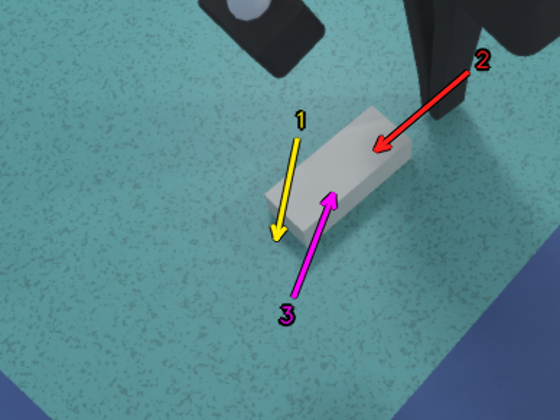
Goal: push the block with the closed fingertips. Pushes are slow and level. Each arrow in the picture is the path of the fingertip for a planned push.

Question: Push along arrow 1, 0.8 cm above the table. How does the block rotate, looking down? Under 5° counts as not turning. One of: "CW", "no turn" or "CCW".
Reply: CCW
